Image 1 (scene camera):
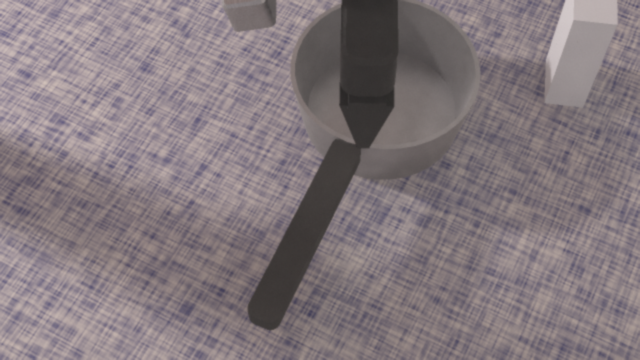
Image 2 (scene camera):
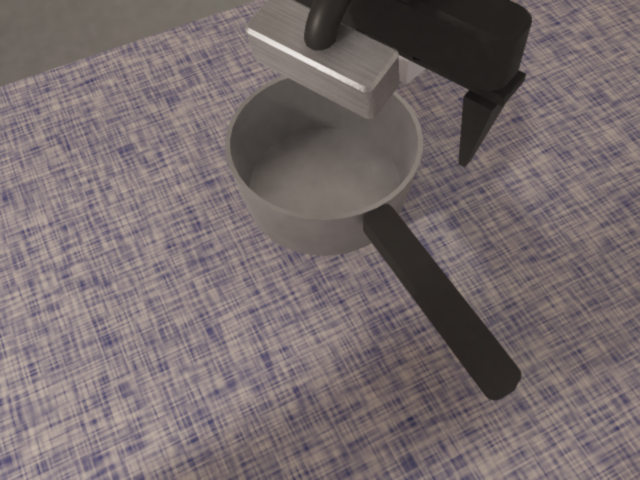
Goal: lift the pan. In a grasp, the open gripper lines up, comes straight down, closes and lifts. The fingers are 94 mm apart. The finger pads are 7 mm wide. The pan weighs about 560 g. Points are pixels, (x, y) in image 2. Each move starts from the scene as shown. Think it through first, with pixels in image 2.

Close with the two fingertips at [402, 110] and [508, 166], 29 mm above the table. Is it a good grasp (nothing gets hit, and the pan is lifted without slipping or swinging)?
Way in: clear.
Between the pads: nothing. They close 8 mm to the side of it.
Answer: No.

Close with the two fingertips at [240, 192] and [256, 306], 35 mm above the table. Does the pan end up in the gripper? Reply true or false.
Way in: a finger hits the pan at [232, 169].
Answer: false
